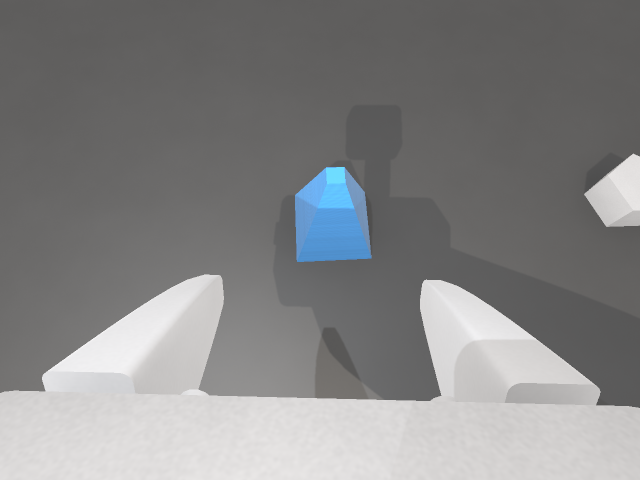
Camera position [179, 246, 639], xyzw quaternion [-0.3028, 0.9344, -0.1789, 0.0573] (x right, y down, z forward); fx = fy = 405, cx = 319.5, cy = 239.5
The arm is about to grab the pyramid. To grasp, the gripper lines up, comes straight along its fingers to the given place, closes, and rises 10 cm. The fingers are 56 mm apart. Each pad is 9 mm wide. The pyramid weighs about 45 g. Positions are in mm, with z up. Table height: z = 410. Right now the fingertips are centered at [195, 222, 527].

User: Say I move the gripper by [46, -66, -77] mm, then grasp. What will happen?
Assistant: It's held firmly, and lifts cleanly.

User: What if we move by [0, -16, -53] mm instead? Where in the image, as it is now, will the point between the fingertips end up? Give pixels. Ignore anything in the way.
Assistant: [344, 292]

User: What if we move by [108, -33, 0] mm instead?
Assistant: [134, 50]

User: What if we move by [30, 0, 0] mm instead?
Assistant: [238, 233]

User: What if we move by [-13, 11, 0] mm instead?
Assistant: [337, 349]

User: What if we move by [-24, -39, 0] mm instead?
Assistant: [464, 233]

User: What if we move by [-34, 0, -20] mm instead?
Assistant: [410, 369]

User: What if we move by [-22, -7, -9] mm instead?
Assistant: [395, 322]

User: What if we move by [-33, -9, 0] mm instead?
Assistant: [439, 335]
